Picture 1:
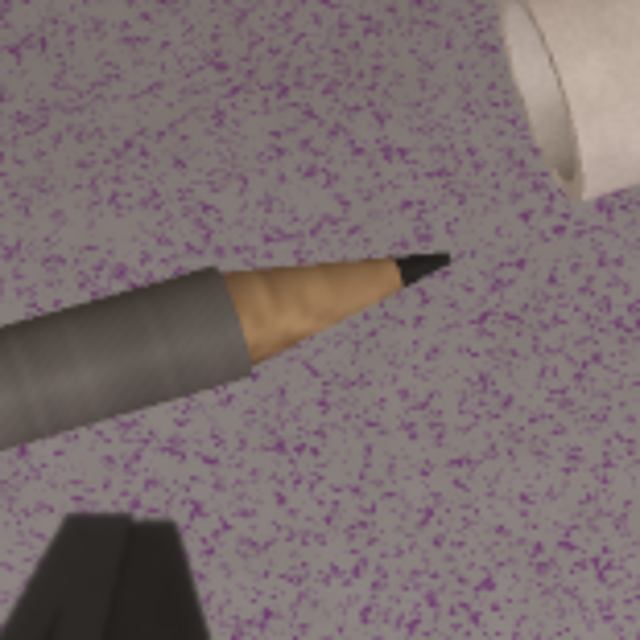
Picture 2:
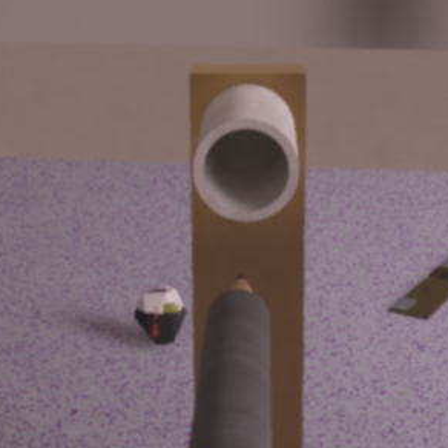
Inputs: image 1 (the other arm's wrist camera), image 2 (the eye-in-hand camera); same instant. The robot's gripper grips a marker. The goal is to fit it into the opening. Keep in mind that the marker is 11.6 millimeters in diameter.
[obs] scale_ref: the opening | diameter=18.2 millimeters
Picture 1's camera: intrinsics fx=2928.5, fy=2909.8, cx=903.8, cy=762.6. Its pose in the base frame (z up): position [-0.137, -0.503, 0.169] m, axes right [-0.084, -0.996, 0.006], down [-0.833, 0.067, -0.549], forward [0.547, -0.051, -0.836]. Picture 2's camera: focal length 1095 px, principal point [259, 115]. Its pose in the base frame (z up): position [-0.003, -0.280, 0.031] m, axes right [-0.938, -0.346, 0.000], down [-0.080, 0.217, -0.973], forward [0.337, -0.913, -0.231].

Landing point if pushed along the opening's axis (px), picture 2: [241, 257]
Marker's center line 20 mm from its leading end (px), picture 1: [260, 313]
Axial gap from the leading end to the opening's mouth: 11.5 mm
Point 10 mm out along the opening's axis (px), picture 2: [245, 184]
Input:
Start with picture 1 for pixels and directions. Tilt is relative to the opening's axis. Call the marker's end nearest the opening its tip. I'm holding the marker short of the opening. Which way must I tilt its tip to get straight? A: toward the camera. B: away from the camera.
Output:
A
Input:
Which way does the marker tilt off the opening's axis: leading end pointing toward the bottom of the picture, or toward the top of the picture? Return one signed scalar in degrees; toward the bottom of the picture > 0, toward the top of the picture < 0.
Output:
2
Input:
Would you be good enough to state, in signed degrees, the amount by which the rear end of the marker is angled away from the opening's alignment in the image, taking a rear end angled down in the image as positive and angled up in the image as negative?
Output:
-2°
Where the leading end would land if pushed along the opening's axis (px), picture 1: [554, 223]
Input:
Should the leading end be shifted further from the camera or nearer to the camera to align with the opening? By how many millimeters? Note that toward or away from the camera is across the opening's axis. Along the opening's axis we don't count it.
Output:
Nearer, 14.6 mm
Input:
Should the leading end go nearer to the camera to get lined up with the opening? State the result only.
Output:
Yes
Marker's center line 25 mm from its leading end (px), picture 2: [237, 323]
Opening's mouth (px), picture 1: [540, 92]
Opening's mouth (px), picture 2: [246, 170]
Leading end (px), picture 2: [240, 277]
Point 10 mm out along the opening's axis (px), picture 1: [443, 122]
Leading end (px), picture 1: [449, 257]
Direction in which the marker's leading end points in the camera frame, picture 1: [0.91, -0.33, 0.27]
